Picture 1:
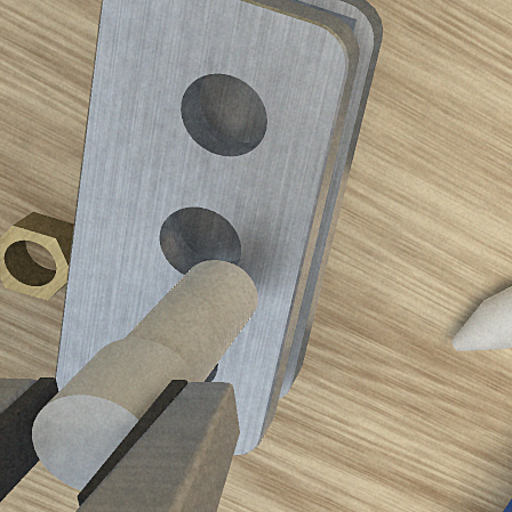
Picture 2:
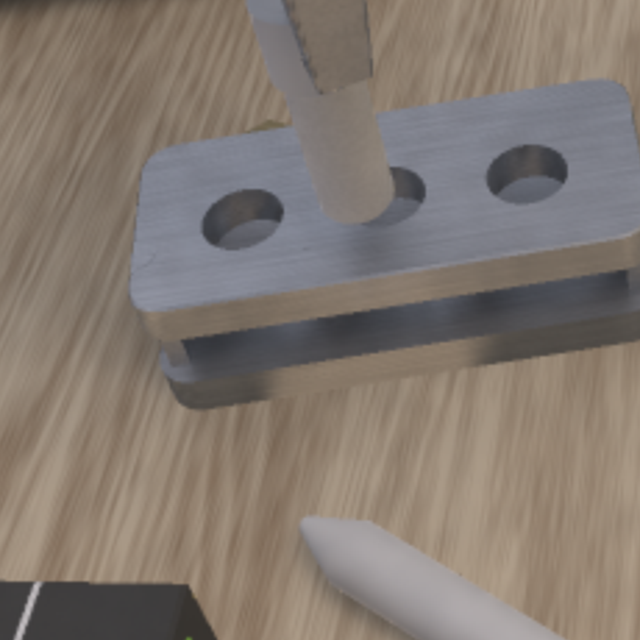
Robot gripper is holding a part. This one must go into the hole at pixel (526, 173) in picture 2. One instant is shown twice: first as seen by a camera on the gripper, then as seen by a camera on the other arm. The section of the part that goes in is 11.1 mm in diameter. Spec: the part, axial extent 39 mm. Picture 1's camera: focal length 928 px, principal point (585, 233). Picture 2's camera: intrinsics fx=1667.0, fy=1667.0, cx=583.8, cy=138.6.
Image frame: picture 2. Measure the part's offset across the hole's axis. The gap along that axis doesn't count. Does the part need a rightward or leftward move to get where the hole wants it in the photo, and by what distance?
Rightward, 24.9 mm
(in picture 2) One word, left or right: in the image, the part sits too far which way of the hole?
left
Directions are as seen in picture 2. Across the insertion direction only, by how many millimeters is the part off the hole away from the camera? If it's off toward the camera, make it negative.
-3.5 mm
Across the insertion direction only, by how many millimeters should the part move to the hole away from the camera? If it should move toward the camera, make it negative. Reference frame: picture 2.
+3.5 mm
